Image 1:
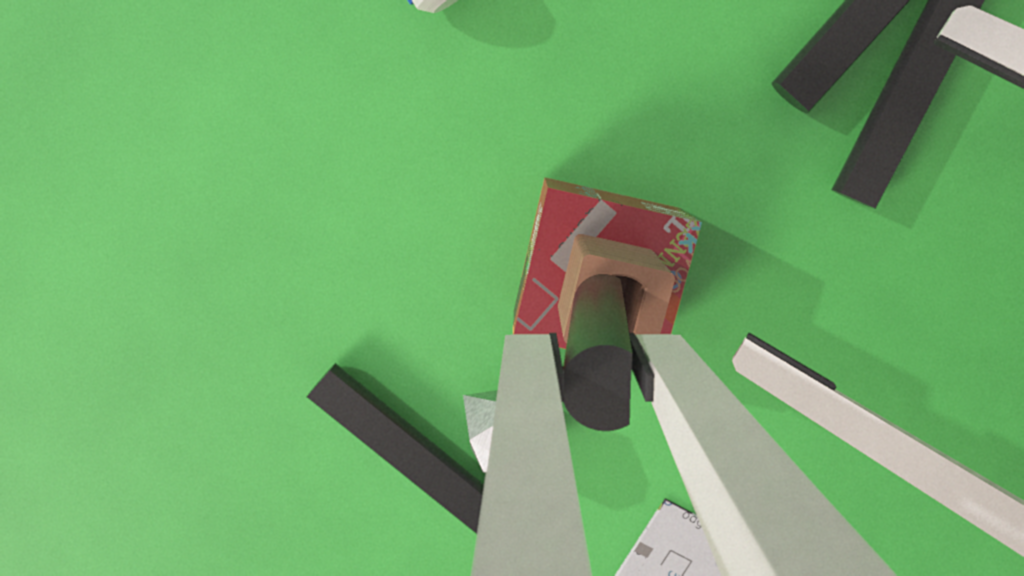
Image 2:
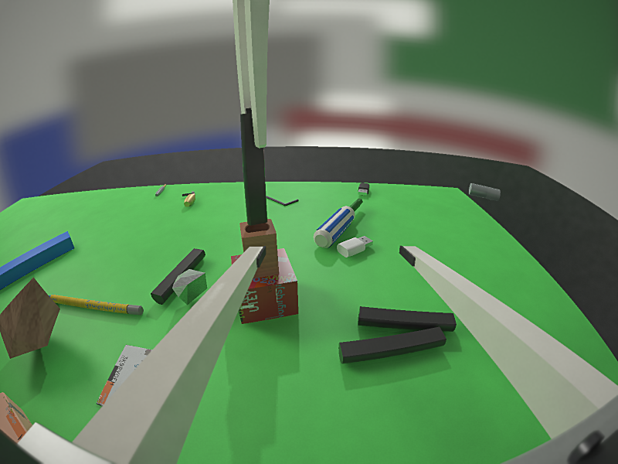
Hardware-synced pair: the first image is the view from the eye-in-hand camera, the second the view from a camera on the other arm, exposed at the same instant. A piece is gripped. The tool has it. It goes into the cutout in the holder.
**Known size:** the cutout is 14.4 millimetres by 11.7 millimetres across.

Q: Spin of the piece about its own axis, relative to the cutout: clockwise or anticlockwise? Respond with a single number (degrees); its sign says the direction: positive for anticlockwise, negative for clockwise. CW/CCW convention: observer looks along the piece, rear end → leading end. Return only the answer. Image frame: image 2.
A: +13

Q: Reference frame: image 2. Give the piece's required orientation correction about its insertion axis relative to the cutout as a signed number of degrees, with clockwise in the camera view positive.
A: 13°

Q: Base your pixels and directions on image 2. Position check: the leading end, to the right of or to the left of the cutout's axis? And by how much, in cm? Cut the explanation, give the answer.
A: 0.1 cm right

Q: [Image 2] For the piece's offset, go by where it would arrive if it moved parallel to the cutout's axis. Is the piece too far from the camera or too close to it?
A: Too far from the camera, by 4 mm.

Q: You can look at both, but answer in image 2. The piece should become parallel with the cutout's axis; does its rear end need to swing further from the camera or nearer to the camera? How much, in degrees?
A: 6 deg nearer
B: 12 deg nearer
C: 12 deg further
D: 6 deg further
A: A

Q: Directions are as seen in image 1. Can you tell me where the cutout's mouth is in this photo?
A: [618, 308]

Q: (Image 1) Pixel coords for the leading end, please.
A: [602, 303]

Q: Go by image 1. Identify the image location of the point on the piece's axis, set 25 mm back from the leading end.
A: [603, 328]

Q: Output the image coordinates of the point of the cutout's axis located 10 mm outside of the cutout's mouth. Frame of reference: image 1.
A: [624, 320]

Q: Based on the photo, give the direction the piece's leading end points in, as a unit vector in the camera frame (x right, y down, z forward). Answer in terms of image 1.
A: [0.10, -0.17, 0.98]

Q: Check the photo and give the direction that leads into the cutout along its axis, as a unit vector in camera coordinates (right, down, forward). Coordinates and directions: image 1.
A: [0.01, -0.21, 0.98]

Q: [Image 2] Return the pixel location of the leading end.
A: [257, 222]

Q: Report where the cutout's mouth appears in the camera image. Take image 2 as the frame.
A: [257, 227]

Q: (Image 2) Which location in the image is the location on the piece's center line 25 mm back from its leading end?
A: [254, 182]

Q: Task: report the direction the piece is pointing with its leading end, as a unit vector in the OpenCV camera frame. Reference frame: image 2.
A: [0.01, 0.92, 0.39]

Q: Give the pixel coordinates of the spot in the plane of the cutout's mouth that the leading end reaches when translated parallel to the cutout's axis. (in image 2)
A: [257, 224]

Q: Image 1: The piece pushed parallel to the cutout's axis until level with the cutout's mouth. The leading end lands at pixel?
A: [602, 301]

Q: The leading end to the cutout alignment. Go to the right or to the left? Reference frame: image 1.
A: right

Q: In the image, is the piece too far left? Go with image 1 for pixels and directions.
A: Yes
